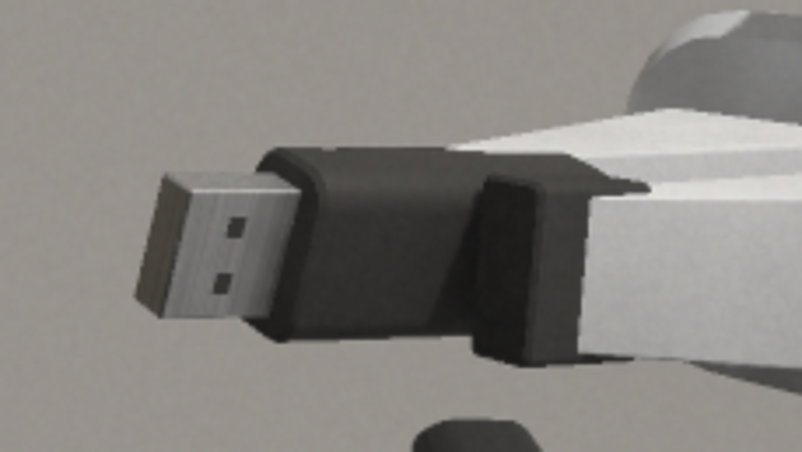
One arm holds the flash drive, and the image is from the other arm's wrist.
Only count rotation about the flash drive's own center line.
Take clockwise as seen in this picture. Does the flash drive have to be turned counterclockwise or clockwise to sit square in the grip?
counterclockwise
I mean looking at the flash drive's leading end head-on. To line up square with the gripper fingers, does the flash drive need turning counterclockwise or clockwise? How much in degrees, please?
counterclockwise, 14°
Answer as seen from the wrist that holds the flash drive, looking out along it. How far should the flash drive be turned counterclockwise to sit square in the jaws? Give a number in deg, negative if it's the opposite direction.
-14
